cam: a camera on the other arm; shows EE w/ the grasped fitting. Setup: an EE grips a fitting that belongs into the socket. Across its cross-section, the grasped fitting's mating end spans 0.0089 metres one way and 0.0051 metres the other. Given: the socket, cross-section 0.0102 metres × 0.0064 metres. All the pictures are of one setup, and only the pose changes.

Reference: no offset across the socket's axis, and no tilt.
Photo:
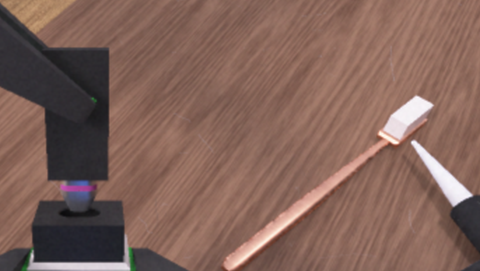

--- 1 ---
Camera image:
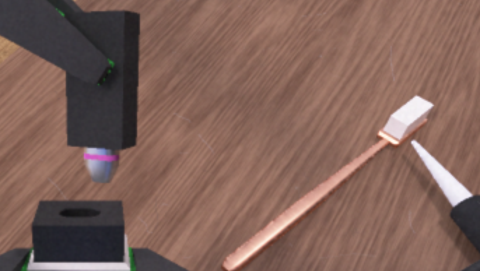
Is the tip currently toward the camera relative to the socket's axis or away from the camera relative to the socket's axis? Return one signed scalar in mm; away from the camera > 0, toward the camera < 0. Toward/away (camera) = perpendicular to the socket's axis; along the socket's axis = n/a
0.0
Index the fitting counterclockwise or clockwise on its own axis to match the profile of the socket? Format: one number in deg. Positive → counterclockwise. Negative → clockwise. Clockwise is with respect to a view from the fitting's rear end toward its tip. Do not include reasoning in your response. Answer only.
26
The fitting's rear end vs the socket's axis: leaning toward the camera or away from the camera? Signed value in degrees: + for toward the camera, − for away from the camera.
-5
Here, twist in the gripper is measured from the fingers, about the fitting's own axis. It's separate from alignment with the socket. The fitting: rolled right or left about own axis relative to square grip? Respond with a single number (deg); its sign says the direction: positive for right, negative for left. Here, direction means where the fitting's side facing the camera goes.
-7
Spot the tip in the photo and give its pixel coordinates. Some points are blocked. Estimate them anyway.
(101, 181)

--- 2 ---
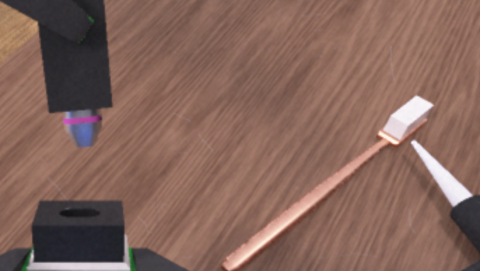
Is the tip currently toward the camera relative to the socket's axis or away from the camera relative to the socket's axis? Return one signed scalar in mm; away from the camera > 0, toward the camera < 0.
-0.1
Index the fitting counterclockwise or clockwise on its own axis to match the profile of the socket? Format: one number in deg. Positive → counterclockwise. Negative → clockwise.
0
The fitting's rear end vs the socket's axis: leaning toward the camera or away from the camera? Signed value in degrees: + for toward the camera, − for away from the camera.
-4
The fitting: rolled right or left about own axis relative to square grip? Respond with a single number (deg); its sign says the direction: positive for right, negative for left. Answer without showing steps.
0
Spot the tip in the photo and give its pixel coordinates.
(85, 145)

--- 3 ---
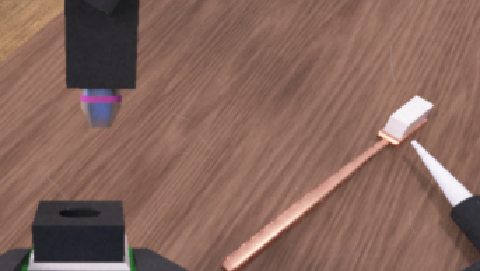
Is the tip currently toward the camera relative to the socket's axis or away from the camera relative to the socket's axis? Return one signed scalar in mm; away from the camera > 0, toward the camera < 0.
-6.6
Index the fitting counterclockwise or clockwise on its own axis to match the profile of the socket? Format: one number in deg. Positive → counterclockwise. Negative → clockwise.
0
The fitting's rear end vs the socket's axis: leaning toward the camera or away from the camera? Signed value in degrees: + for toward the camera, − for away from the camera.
2
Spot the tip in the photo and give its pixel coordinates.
(100, 126)

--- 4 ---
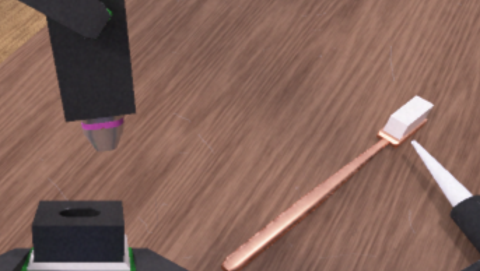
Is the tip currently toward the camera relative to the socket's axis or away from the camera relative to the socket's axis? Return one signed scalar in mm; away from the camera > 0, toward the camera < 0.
-10.7
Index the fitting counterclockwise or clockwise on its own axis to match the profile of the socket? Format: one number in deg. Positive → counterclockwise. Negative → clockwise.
2
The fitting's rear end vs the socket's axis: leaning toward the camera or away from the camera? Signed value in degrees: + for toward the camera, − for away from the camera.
11
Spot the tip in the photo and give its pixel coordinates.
(106, 148)

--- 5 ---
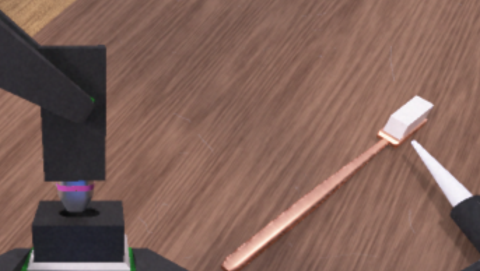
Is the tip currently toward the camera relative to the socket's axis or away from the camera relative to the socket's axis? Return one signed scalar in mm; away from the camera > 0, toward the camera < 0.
-1.4
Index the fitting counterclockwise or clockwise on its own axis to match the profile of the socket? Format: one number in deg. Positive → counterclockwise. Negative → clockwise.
-2
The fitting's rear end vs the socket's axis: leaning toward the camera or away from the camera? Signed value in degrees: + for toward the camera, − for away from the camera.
1
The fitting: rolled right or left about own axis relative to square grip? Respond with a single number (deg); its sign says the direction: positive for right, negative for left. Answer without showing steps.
-3
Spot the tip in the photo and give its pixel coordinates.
(76, 209)

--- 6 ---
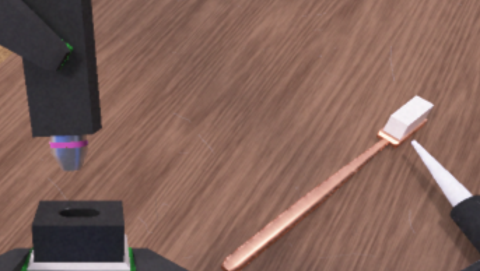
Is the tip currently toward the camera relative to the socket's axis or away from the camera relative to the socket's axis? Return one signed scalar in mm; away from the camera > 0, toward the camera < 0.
-1.9
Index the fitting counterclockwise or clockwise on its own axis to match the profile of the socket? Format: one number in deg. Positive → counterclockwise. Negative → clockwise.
14
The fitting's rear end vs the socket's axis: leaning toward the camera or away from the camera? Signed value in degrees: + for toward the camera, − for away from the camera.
-4
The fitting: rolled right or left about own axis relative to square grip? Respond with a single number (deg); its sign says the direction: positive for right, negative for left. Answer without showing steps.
0
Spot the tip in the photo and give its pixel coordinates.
(71, 169)

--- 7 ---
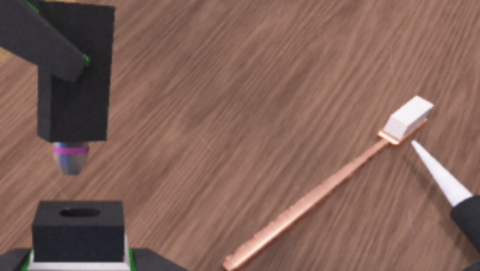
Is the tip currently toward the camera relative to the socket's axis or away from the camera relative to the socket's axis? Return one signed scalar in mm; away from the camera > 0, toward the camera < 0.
0.8
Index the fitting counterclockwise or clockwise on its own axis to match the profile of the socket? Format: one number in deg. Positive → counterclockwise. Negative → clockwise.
-26
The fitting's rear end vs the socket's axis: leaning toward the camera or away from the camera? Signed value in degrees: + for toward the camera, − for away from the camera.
-2
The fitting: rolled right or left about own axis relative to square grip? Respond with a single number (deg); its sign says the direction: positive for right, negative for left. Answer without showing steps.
32
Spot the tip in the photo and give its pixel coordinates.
(70, 173)
